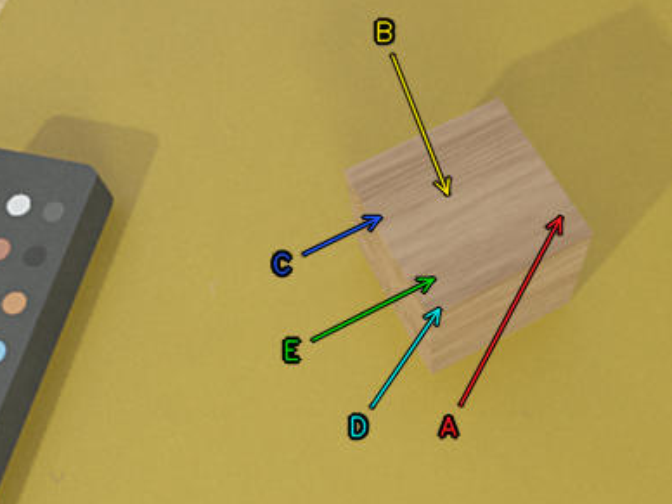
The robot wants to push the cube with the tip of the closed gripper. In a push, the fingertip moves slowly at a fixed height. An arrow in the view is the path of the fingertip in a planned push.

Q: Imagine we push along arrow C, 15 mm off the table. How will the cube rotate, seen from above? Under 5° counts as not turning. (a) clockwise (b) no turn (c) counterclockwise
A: a
